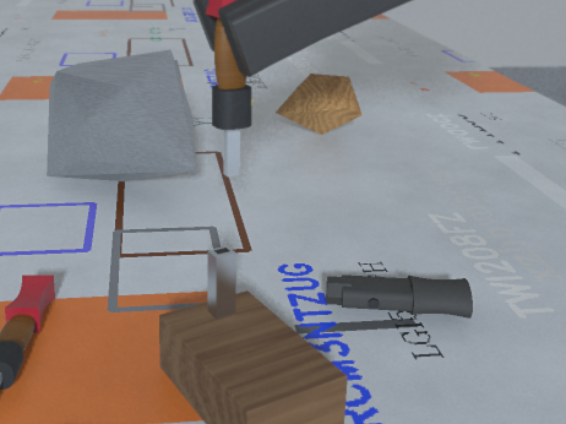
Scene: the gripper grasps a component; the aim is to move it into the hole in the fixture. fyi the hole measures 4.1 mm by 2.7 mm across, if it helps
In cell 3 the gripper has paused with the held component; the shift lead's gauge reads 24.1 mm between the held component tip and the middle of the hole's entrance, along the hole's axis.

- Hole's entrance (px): (222, 250)
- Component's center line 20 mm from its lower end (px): (231, 107)
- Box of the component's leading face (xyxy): [223, 172, 239, 177]
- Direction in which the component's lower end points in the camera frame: [-0.01, 0.95, 0.31]
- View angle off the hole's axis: 64°
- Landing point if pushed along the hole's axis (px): (230, 250)

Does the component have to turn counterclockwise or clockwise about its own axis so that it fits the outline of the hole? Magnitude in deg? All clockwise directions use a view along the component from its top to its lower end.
Can't tell exactly from this view: somewhere between 4° clockwise and 38° counterclockwise. I'd look again from closer, or from another side.

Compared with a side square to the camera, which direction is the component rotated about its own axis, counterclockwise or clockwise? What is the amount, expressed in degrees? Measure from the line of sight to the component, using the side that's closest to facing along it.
Can't tell exactly from this view: somewhere between 17° counterclockwise and 59° counterclockwise. A closer look or another angle would help.

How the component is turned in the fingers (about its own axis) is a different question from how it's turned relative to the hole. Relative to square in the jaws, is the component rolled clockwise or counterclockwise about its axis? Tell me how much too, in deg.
Can't tell exactly from this view: probably between 22° clockwise and 20° counterclockwise. I'd look again from closer, or from another side.
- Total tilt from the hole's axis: 1°
